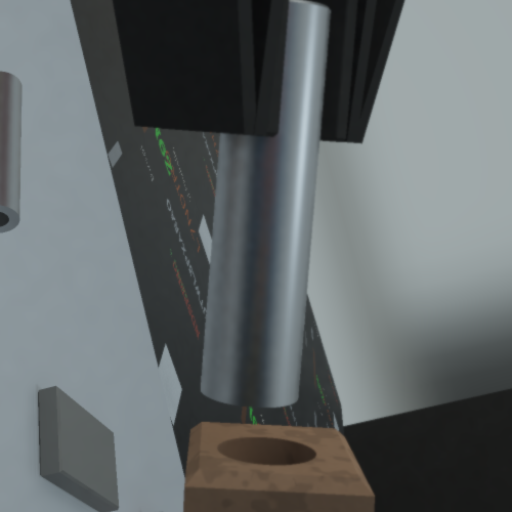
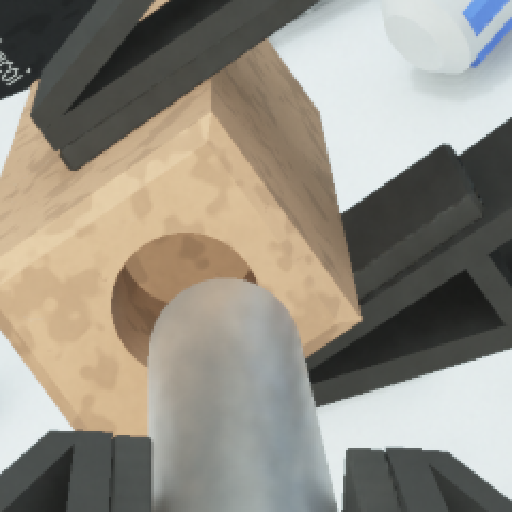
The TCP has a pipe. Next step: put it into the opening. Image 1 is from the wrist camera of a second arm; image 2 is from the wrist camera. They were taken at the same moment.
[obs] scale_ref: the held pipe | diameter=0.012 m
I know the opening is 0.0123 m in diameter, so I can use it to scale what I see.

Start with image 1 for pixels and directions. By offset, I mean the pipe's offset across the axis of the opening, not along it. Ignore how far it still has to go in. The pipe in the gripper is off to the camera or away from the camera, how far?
To the camera, 2.2 mm.

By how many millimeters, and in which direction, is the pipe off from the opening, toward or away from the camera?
2.2 mm toward the camera

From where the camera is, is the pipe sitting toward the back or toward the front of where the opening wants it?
front

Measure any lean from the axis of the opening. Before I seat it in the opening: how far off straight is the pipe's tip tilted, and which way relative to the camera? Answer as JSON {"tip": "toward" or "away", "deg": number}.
{"tip": "away", "deg": 3.1}

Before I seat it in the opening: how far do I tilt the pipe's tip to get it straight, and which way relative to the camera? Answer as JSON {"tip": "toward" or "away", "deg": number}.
{"tip": "toward", "deg": 3.1}

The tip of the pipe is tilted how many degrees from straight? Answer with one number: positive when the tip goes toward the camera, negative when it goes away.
-3.1°

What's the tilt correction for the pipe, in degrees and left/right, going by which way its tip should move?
1.9° right

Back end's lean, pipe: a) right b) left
a

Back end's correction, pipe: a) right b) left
b

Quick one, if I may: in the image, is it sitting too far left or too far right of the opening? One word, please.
left

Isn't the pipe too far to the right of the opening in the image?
No
